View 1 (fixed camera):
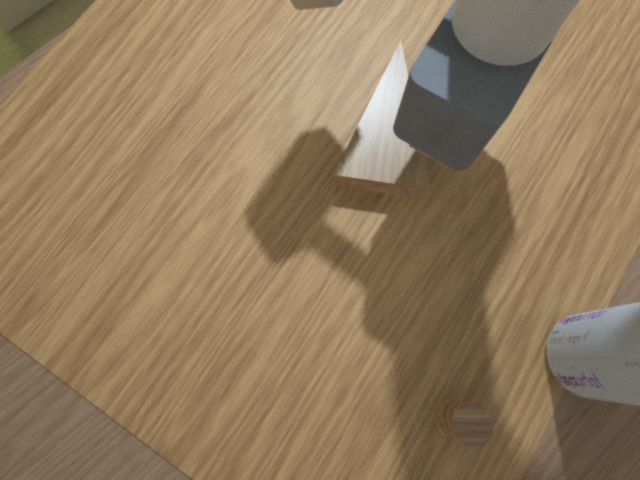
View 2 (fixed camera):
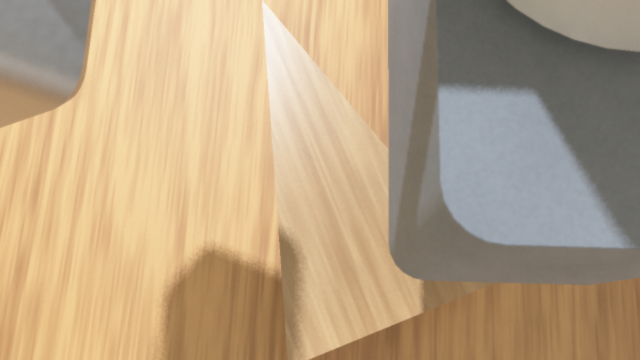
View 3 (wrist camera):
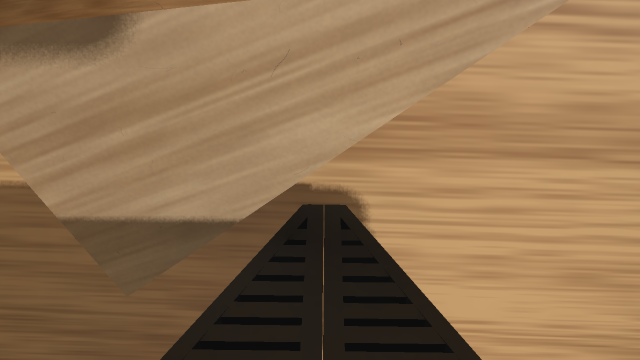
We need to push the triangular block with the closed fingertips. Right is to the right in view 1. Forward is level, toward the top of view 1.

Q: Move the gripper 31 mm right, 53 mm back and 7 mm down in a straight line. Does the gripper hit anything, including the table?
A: No
